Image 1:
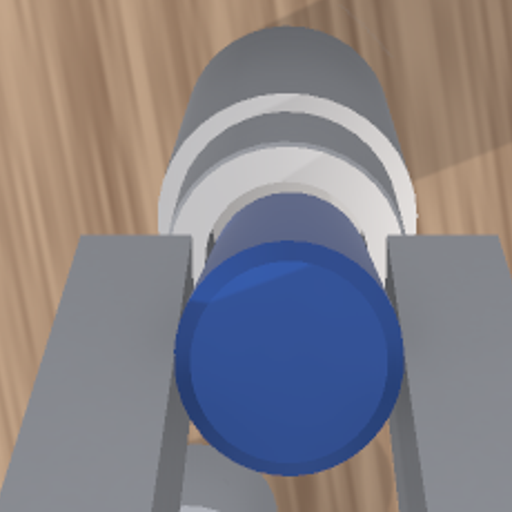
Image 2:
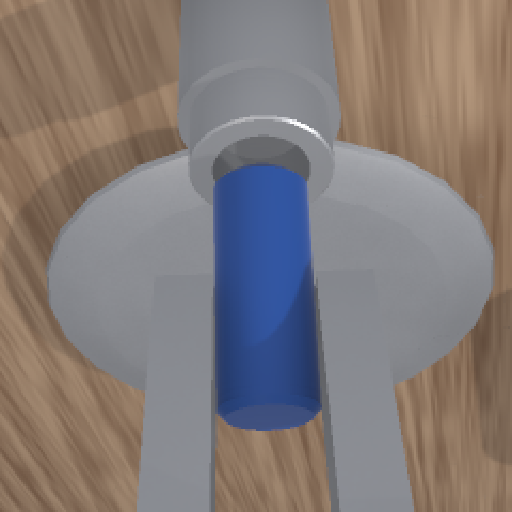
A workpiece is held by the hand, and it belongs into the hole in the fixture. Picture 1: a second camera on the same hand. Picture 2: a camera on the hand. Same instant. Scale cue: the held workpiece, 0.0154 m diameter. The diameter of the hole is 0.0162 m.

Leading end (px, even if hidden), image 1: x=290, y=271
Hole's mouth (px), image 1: x=286, y=260
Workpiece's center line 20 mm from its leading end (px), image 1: x=289, y=308
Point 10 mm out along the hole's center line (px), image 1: x=286, y=301
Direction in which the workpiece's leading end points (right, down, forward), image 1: [0.00, 0.08, 1.00]
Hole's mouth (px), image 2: x=261, y=171
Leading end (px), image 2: x=260, y=183
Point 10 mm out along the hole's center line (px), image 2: x=263, y=216
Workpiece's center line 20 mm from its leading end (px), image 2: x=264, y=297
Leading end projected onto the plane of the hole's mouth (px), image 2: x=259, y=171
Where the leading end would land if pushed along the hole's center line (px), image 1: x=290, y=260

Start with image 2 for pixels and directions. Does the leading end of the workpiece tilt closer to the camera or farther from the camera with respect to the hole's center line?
Closer
